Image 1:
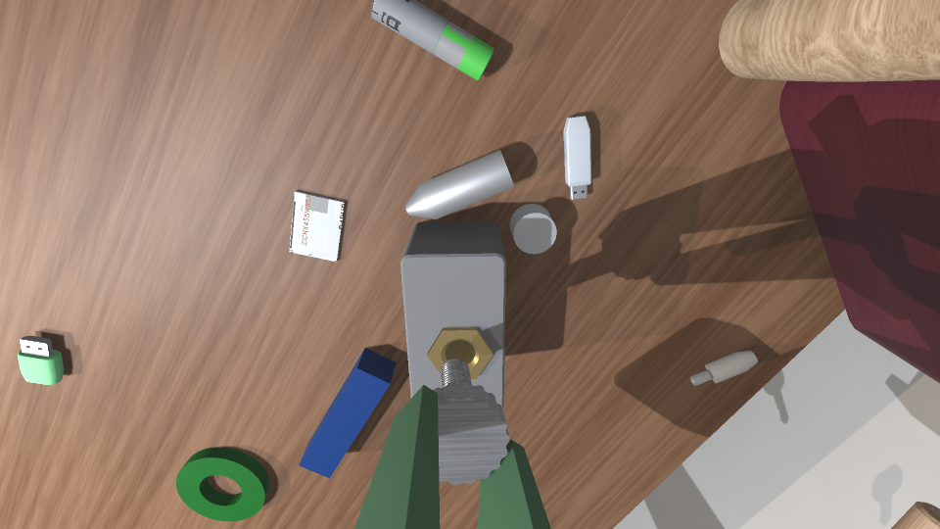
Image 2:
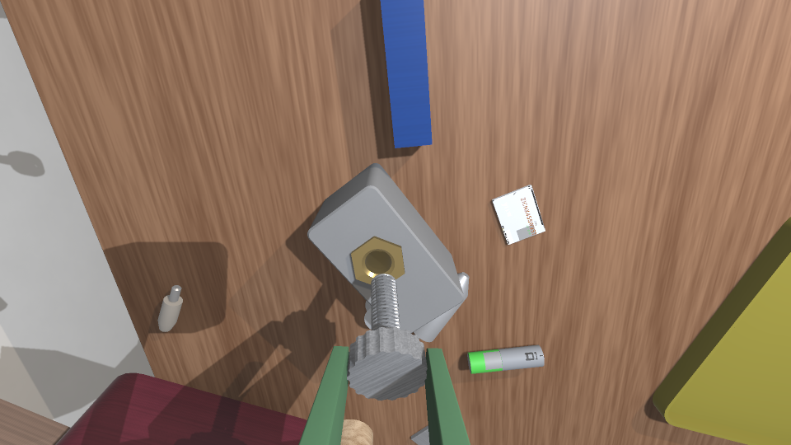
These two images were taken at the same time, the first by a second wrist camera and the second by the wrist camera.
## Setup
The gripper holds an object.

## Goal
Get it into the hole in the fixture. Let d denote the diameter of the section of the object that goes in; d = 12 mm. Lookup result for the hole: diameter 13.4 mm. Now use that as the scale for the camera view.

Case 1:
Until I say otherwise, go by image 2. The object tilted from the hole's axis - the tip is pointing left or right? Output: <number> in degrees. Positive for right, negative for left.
-4

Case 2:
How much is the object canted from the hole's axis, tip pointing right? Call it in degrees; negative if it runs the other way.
-4
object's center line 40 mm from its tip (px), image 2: (386,355)

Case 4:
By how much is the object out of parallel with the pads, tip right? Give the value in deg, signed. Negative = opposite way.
-3
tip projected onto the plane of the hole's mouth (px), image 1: (455,349)
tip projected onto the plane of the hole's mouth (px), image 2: (384,266)

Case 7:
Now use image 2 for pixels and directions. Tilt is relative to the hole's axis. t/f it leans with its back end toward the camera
false

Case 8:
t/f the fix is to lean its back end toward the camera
true

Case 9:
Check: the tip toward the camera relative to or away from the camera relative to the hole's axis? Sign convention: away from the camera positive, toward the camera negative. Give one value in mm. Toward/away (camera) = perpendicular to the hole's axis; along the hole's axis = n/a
1
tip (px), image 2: (383,282)
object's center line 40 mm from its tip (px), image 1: (459,425)
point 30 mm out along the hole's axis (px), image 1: (458,400)
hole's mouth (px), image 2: (378,263)
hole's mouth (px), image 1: (460,355)
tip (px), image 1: (454,371)
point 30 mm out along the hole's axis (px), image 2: (375,297)
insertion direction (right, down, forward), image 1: [0.00, -0.38, 0.93]

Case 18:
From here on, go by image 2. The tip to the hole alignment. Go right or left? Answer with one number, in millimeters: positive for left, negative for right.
3

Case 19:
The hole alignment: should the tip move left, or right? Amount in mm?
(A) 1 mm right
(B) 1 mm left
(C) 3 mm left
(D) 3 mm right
C
